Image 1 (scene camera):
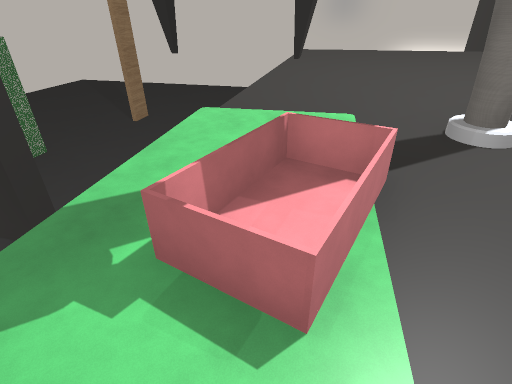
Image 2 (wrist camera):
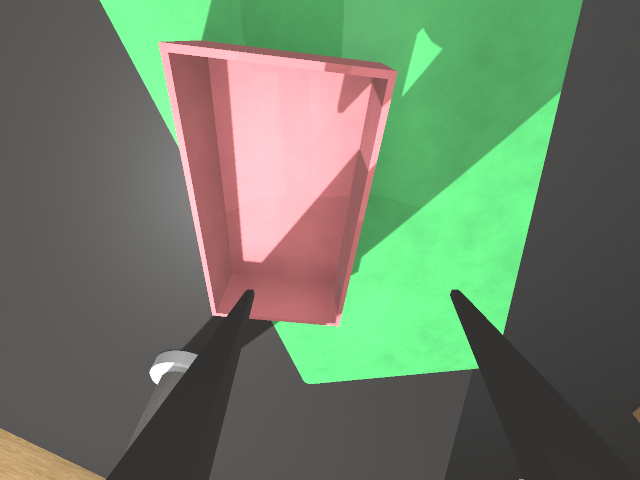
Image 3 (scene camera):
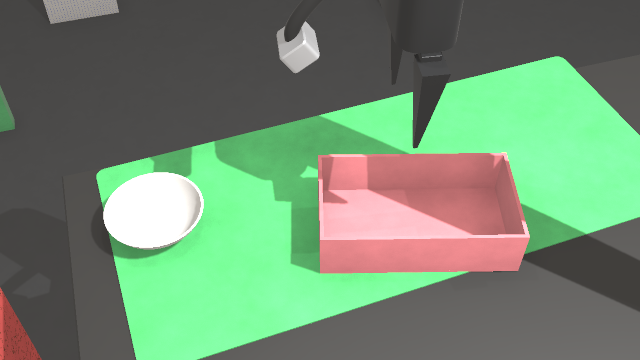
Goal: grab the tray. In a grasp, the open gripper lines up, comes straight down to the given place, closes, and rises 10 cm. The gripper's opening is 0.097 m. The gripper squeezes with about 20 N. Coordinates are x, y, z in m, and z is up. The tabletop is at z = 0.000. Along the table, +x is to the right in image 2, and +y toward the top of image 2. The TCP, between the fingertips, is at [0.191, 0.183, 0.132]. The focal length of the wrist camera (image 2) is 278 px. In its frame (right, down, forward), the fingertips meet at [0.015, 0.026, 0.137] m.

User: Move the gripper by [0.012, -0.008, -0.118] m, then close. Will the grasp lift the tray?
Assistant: Yes.
